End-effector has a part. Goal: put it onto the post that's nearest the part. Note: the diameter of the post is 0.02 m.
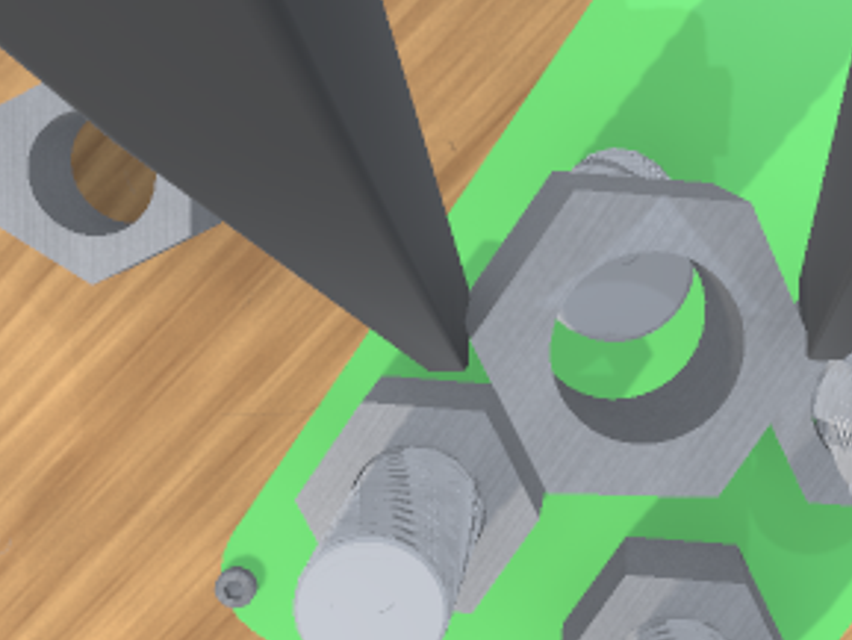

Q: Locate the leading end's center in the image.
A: (619, 313)
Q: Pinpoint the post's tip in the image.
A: (613, 263)
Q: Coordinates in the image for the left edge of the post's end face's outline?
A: (537, 263)
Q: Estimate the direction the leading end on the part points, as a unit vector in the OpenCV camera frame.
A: [-0.20, -0.20, 0.96]
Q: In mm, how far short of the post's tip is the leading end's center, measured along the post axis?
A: Unclear from nearly end-on: probably 0 to 17 mm. A side view would settle it.
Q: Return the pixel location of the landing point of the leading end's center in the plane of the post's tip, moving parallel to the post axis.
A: (619, 307)
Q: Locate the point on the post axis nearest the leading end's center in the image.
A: (613, 268)
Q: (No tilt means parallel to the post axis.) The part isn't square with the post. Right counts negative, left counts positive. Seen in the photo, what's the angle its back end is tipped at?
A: -11°
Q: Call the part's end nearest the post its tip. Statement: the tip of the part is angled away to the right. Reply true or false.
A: false
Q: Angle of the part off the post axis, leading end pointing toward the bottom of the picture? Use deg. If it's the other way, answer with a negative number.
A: -2
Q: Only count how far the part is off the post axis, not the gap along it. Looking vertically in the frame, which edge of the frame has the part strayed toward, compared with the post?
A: The bottom edge
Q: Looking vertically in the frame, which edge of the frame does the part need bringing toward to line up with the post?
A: The top edge
